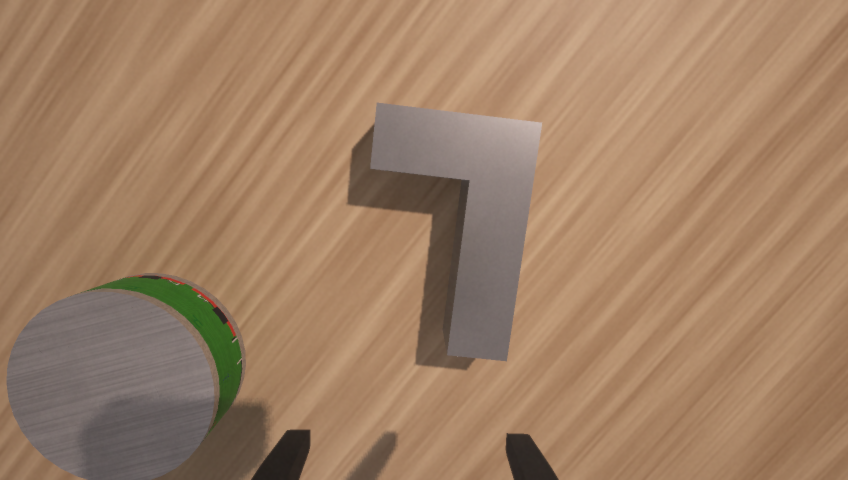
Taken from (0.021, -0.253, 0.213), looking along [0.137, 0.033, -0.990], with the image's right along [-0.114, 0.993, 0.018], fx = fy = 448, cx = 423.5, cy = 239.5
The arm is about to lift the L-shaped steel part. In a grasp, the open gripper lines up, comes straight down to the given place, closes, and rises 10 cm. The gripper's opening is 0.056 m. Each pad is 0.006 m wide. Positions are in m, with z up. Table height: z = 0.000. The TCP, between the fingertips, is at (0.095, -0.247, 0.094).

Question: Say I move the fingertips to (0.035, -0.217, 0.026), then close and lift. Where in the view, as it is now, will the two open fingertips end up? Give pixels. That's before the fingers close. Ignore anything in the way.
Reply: (429, 220) and (563, 223)

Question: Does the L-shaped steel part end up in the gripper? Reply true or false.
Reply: true

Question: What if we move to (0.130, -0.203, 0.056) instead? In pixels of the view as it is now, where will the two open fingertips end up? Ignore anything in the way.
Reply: (439, 476) and (585, 478)

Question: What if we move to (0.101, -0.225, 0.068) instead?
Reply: (388, 417) and (550, 421)

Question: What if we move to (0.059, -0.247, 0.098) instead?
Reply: (316, 322) and (527, 327)

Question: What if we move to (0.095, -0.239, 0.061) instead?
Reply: (353, 387) and (510, 390)

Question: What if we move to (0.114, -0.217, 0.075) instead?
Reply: (409, 468) and (575, 470)
